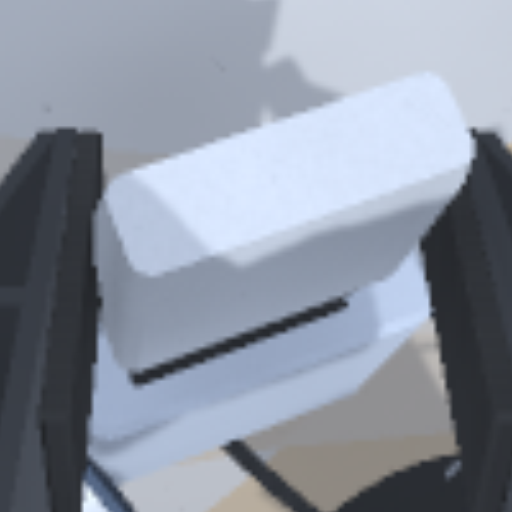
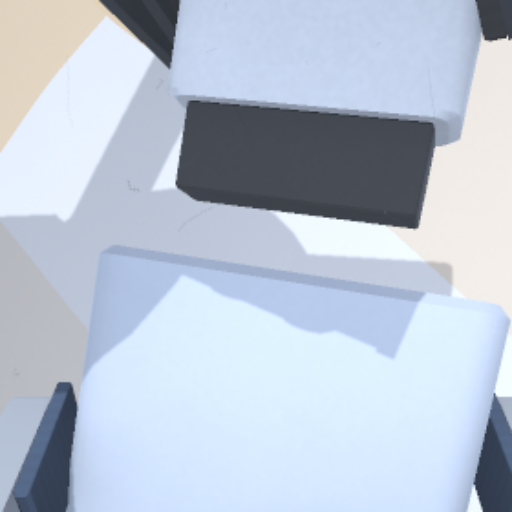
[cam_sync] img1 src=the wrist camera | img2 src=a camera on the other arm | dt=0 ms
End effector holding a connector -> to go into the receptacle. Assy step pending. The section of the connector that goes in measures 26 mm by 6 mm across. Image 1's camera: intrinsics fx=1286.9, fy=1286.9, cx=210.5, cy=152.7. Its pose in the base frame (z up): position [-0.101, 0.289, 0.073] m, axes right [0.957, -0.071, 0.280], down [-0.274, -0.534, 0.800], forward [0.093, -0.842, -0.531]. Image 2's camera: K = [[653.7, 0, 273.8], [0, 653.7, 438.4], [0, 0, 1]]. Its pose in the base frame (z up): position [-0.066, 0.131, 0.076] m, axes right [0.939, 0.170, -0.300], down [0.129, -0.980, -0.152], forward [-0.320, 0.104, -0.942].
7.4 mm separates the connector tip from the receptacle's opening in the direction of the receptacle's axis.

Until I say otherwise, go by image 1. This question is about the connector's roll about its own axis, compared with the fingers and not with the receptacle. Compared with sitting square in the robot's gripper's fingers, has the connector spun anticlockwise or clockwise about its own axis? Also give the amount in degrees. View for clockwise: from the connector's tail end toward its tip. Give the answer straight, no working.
22 degrees anticlockwise
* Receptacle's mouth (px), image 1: [233, 321]
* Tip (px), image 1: [240, 306]
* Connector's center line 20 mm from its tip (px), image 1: [260, 254]
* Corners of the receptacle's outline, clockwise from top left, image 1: [114, 336], [327, 258], [349, 307], [133, 388]
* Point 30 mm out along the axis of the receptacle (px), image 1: [263, 244]
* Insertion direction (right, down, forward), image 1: [-0.08, 0.36, 0.93]
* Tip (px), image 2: [295, 208]
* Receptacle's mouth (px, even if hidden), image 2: [283, 277]
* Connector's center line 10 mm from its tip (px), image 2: [313, 111]
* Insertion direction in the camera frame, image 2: [-0.18, 0.97, 0.14]
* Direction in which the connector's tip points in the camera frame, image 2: [-0.18, 0.97, 0.14]
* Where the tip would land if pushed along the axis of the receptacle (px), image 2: [283, 277]
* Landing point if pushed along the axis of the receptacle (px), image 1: [233, 322]

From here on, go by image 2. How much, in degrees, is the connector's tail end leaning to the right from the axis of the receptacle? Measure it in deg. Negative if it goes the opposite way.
0
